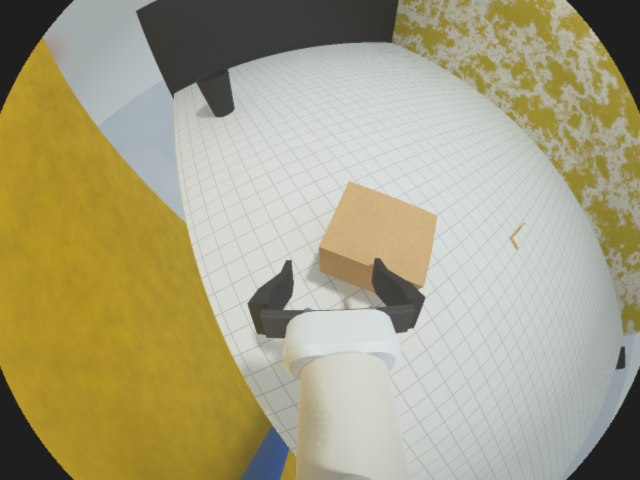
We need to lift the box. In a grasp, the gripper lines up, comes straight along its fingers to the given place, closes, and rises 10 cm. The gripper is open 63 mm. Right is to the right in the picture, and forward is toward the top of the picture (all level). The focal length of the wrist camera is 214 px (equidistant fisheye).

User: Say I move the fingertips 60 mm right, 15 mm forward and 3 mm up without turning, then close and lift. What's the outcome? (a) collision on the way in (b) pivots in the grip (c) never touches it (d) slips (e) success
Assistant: a

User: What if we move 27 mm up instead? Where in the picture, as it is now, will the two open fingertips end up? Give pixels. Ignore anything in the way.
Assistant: (287, 262) and (381, 259)

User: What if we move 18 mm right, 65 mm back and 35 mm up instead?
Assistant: (313, 365) and (418, 355)

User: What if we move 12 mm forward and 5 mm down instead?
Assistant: (294, 260) and (370, 258)
